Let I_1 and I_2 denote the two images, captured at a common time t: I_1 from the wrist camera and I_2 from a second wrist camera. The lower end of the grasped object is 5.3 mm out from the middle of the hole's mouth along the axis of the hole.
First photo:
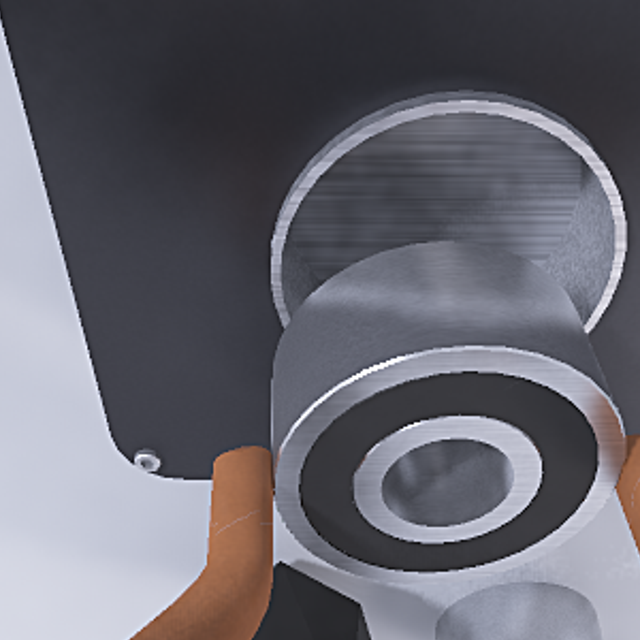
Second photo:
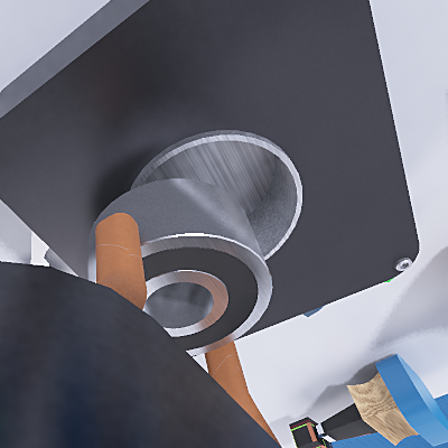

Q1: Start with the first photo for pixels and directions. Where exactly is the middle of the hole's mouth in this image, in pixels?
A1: (445, 277)

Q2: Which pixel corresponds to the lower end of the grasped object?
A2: (426, 377)

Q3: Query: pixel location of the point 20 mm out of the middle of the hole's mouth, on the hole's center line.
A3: (462, 372)

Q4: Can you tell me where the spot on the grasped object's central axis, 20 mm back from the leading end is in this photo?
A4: (446, 479)

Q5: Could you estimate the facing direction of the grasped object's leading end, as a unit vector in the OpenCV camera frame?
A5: [-0.04, -0.74, 0.67]

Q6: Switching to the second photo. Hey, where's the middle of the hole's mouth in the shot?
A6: (211, 219)

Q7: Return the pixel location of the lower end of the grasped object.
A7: (167, 250)

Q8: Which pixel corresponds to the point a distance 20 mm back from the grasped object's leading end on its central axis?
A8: (178, 303)

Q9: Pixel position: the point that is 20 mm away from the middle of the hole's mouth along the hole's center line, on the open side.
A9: (226, 267)

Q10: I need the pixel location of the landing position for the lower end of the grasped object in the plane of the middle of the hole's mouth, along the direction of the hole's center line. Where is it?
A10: (165, 238)

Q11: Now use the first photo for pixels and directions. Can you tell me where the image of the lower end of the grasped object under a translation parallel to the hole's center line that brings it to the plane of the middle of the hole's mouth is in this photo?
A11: (423, 354)

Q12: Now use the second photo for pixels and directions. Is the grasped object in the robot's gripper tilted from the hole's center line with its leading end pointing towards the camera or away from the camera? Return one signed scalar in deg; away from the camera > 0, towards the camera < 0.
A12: -2

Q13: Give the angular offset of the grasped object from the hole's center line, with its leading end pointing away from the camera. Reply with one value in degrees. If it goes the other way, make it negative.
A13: -2

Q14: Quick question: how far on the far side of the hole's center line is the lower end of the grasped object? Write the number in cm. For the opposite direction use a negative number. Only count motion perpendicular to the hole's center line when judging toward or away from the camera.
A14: 0.22

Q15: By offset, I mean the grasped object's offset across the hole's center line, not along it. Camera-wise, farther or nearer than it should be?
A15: Farther

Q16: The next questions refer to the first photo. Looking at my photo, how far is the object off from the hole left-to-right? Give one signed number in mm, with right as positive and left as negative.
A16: -4.7 mm

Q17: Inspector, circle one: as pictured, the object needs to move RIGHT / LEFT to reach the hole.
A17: Right
